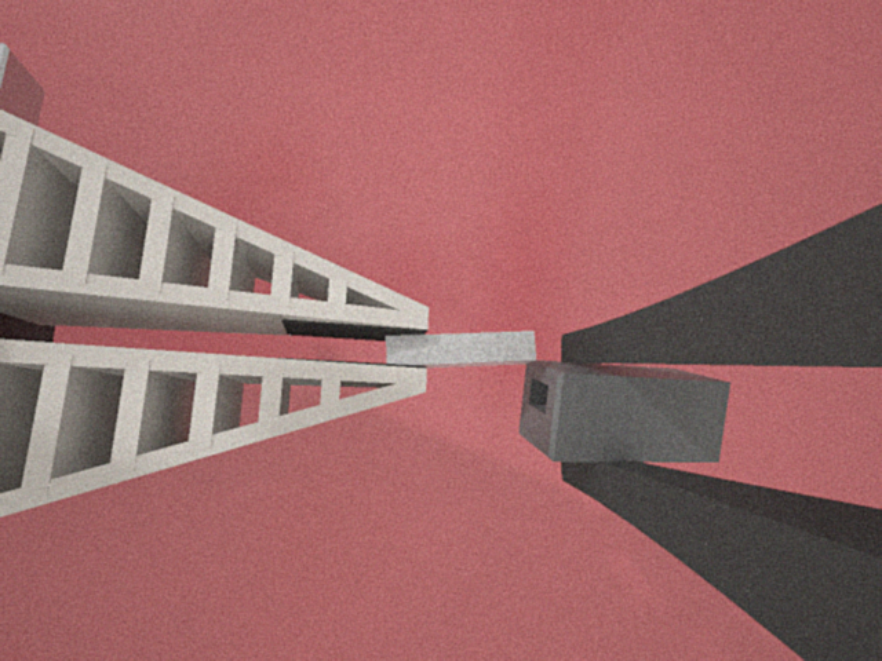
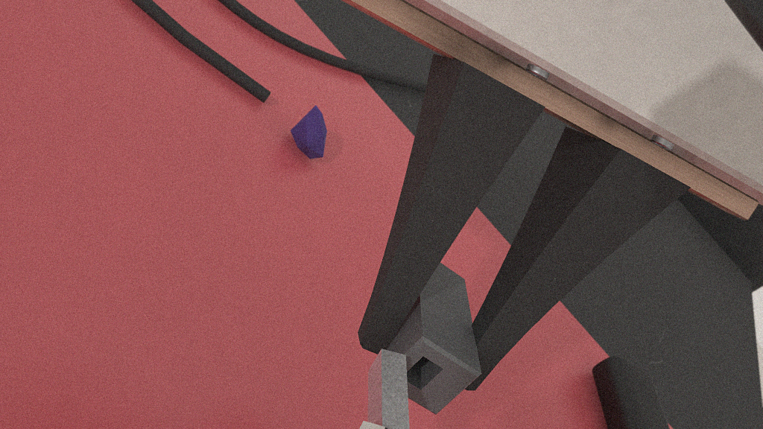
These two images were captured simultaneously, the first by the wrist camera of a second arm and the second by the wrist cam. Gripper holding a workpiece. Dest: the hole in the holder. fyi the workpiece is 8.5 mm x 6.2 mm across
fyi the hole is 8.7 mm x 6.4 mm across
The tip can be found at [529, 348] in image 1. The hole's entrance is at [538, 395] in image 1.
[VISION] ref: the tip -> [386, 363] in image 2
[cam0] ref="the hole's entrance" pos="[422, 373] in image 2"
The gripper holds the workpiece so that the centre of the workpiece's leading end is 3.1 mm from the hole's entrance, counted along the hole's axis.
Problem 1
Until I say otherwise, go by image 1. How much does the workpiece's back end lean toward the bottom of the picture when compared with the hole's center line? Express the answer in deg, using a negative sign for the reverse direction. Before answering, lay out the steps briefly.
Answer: Tip at [529, 348]
30 mm back along its center line: [393, 353]
If it were straight, that would be at [395, 339]
The difference has a component of 13.7 px toward the bottom of the picture
At about 4.75 px/mm, that's 13.7 / 4.75 = 2.9 mm
Its back end leans asin(2.9 / 30) = 6° that way, so its tip points toward the top of the picture
Final answer: 6
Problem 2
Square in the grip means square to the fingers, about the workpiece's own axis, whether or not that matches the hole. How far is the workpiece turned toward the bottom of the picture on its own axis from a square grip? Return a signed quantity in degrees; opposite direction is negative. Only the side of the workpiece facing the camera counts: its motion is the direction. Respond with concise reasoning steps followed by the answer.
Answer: Across its tip, its midline runs from [528, 334] to [530, 362]
Square in the fingers, that would run from [528, 334] to [530, 362]
So it's rolled about 0°
Final answer: 0
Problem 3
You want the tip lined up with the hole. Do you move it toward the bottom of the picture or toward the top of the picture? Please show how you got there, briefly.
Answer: Tip at [529, 348], hole at [538, 395]
Gap along the axis ≈ 3.1 mm
Pushed straight in, it lands at [542, 349]
Its miss has a component of 46.4 px toward the top of the picture
Scale that way ≈ 4.48 px/mm
Offset = 46.4 / 4.48 = 10.4 mm
Final answer: down
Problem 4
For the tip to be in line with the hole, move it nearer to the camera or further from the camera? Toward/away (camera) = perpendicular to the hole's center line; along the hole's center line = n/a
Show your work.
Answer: Image 1: tip at [529, 348], hole at [538, 395]
Image 2: tip at [386, 363], hole at [422, 373]
Let g be the gap along the axis, d the offset away from image 1's camera, and s the offset downward in image 1
s ≈ -10.4 mm
In image 1 it looks 2.1 mm out along the axis: 0.9 g + 0.44 d + 0.02 s = 2.1
In image 2 it looks -8.1 mm across the axis (right is positive): -0.54 d + 0.84 s = -8.1
Solving: g = 3.1 mm, d = -1.2 mm
Final answer: further
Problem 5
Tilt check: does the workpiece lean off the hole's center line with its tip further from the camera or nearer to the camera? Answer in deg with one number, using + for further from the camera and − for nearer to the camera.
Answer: -8
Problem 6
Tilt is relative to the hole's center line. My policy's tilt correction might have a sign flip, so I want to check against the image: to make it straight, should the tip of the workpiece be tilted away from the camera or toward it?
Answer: The tip should be tilted away from the camera.
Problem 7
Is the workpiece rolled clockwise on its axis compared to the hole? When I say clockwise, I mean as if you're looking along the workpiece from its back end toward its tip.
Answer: no
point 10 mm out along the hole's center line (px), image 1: [496, 393]
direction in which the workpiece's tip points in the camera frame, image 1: [0.99, -0.03, 0.11]
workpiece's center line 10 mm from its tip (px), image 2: [387, 398]
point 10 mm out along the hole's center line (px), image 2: [423, 402]
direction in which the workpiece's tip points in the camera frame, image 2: [-0.02, -0.60, 0.80]
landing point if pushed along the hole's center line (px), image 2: [387, 354]
